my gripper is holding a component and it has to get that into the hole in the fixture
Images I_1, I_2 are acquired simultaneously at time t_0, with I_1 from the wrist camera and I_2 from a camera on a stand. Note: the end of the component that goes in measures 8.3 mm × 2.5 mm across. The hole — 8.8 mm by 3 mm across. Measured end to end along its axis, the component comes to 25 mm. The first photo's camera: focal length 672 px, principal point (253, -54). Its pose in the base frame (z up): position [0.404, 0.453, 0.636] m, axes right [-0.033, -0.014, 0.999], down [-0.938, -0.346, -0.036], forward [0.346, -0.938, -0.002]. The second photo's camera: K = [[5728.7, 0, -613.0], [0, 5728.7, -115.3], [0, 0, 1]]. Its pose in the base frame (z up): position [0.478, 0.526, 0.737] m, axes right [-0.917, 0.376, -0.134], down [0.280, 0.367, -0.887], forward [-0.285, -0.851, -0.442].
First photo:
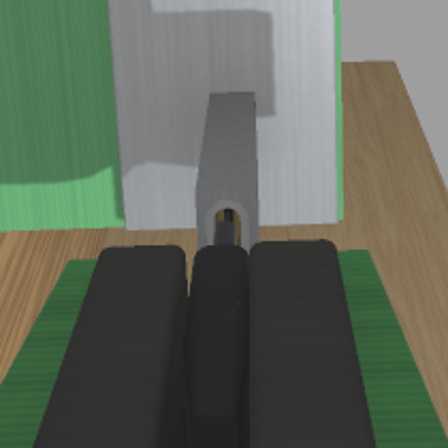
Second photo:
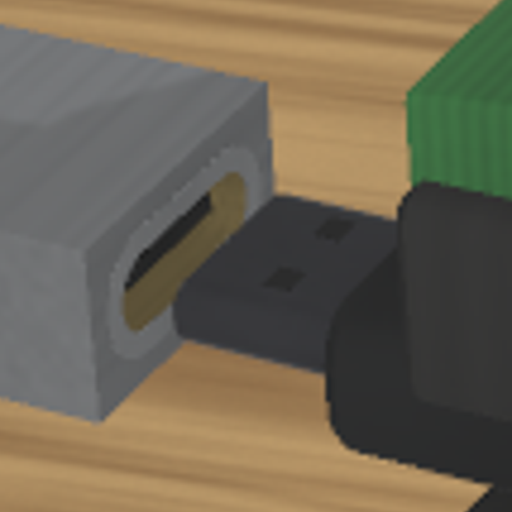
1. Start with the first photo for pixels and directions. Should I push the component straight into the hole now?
Yes. It's lined up and straight, so guide it straight in.
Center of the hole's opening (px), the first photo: (228, 243)
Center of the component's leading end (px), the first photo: (226, 252)
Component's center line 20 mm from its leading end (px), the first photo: (218, 404)
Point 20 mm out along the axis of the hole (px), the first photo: (220, 387)
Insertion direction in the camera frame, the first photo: [0.00, -0.18, 0.98]
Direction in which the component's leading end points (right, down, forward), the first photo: [0.00, -0.18, 0.98]
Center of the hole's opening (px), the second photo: (184, 250)
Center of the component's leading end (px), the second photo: (227, 264)
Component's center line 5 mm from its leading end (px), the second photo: (354, 295)
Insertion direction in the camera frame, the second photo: [-0.79, -0.17, 0.58]
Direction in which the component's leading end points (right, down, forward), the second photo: [-0.79, -0.17, 0.59]
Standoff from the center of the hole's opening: 1.7 mm
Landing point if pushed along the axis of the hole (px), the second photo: (185, 254)
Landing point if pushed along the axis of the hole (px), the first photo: (226, 243)
